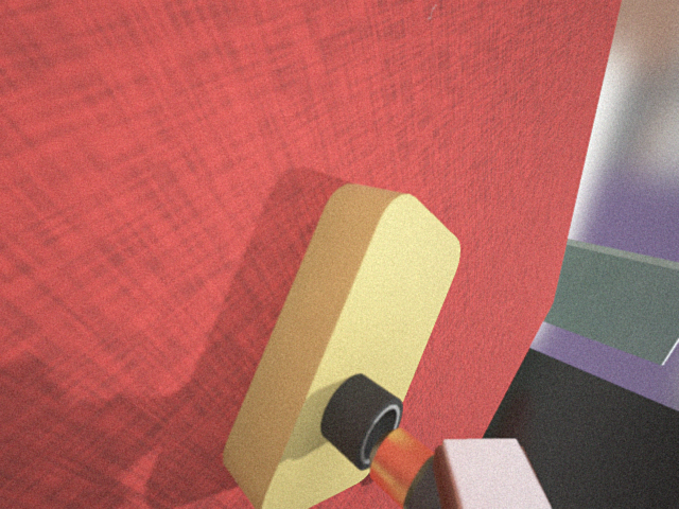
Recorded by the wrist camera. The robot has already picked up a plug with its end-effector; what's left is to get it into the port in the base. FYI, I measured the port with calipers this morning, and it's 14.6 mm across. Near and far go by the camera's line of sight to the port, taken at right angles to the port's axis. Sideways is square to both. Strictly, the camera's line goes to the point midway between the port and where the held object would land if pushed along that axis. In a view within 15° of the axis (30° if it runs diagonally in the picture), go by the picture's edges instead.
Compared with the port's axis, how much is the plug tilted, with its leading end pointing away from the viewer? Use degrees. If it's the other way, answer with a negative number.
2

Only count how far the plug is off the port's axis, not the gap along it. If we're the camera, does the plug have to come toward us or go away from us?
away from us

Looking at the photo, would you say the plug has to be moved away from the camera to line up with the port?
Yes

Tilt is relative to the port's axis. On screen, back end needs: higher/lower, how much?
Higher, 2°

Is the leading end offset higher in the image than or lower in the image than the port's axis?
lower

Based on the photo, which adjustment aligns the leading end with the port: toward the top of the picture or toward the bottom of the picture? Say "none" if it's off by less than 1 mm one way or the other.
up

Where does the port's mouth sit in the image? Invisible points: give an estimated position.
(381, 433)

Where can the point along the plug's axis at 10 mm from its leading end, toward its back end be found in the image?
(414, 476)

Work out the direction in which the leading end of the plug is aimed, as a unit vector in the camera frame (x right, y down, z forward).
[-0.68, -0.28, 0.67]

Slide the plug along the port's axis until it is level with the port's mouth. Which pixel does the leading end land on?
(373, 440)
